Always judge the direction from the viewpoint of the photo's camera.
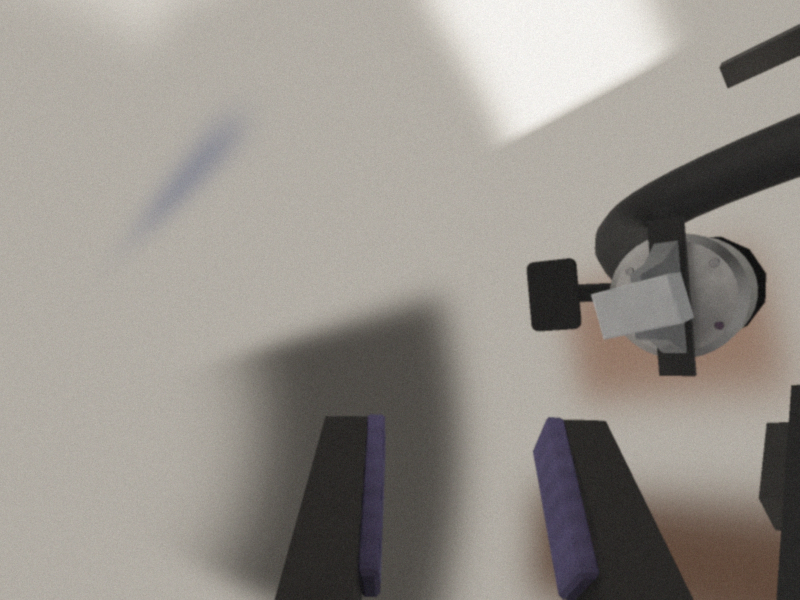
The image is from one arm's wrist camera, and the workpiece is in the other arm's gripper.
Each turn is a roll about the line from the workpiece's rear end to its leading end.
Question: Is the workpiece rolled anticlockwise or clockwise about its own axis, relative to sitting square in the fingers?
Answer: Anticlockwise
